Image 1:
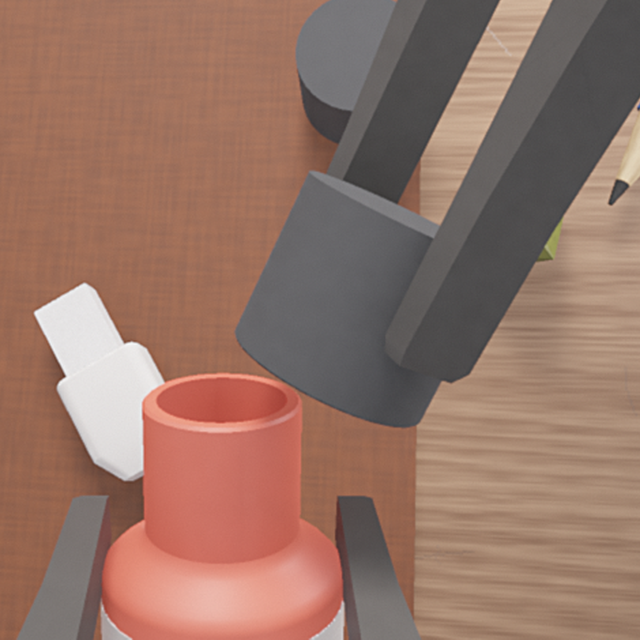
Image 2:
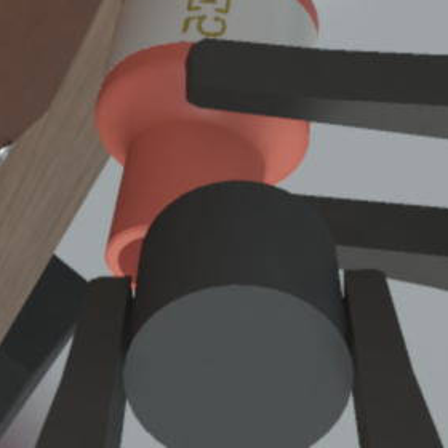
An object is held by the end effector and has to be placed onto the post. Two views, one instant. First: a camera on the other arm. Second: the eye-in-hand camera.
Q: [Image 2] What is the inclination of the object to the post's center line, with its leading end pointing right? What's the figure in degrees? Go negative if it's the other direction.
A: -4

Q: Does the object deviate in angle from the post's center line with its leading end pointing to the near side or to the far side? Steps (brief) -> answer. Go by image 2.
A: If it were straight, the object would be seen about 59° from end-on
It's seen about 35° from end-on
Its back end leans 59 - 35 = 24° to the near side, so its leading end points to the far side
Final answer: Far side

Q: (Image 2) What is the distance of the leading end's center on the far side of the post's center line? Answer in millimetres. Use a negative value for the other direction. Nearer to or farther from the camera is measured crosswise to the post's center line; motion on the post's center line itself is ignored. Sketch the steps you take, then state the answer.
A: Image 2: leading end at [238, 264], post at [178, 268]
Image 1: leading end at [326, 374], post at [221, 398]
Let g be the gap along the axis, d the offset away from image 2's camera, and s the offset to the right in image 2
s ≈ 7.7 mm
In image 2 it looks -1.7 mm out along the axis: 0.86 g + 0.51 d - 0.01 s = -1.7
In image 1 it looks 12.9 mm across the axis (right is positive): -0.99 d + 0.15 s = 12.9
Solving: g = 5.1 mm, d = -11.9 mm
Final answer: -11.9

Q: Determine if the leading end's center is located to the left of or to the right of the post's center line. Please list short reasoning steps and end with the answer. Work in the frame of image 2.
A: Leading end at [238, 264], post at [178, 268]
Gap along the axis ≈ 5.2 mm
Pushed straight on, it lands at [242, 229]
Its miss has a component of 57.6 px right
Scale that way ≈ 7.46 px/mm
Offset = 57.6 / 7.46 = 7.7 mm
Final answer: Right

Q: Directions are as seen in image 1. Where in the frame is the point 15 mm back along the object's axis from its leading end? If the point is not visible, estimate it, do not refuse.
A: [380, 265]

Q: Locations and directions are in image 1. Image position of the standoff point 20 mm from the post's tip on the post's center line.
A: [220, 247]

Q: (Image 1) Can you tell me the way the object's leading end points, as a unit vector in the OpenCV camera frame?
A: [-0.41, 0.89, 0.22]

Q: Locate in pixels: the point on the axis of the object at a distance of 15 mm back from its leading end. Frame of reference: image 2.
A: [238, 340]

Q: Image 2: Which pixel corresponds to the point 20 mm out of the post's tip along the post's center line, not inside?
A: [155, 406]

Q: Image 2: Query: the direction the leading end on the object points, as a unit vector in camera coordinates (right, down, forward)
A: [-0.01, -0.41, 0.91]

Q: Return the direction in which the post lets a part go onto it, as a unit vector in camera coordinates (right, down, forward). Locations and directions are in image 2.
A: [0.10, -0.73, 0.67]

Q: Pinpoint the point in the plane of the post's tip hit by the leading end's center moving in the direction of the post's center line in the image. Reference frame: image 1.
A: [325, 414]

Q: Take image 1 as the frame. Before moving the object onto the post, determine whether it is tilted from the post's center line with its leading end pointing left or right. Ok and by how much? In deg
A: 24° left

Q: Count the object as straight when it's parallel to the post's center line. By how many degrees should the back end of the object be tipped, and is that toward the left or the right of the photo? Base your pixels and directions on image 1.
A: 24°, toward the left.
